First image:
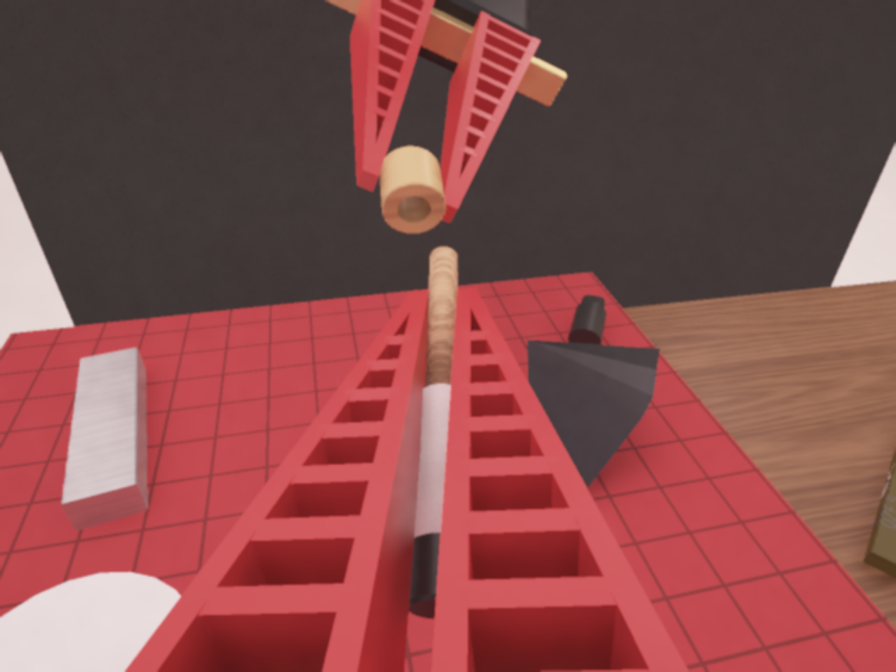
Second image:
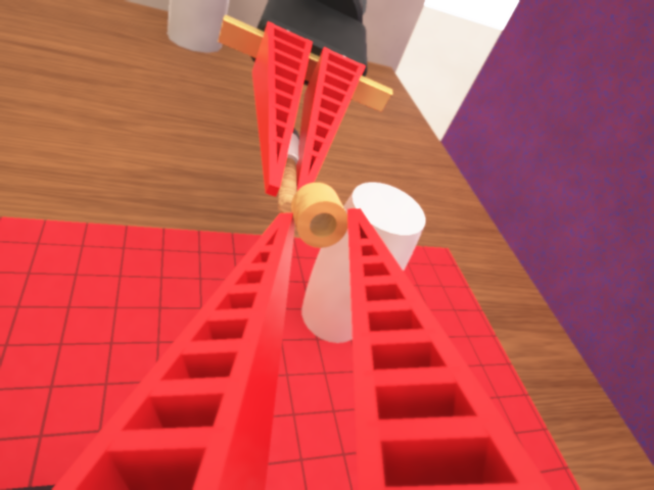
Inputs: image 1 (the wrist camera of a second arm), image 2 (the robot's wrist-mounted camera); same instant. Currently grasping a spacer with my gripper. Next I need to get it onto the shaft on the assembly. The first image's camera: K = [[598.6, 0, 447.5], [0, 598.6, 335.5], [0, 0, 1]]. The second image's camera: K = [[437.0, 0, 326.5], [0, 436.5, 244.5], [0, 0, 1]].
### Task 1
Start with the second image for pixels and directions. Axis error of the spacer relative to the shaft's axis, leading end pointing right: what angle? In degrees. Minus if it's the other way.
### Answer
-7

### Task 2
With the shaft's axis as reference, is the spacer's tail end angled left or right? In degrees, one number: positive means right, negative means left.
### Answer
7

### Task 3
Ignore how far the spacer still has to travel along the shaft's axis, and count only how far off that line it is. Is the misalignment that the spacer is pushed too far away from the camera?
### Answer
No

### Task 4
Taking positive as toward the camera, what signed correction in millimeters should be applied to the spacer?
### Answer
-5.0 mm
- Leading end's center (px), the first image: (414, 209)
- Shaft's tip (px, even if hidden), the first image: (443, 254)
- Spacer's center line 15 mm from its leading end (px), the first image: (410, 174)
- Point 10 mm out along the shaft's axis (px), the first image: (444, 230)
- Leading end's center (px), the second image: (314, 204)
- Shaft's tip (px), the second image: (287, 208)
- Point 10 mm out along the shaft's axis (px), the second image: (287, 220)
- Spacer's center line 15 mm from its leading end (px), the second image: (322, 224)
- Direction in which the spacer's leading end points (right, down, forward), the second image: [-0.19, -0.49, 0.85]
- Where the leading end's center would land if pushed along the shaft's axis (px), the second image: (313, 194)
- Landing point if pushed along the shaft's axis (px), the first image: (412, 230)

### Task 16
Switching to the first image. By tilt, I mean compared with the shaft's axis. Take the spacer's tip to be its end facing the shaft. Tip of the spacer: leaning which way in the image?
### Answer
Right

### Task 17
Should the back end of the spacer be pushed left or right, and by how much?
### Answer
Right, 7°
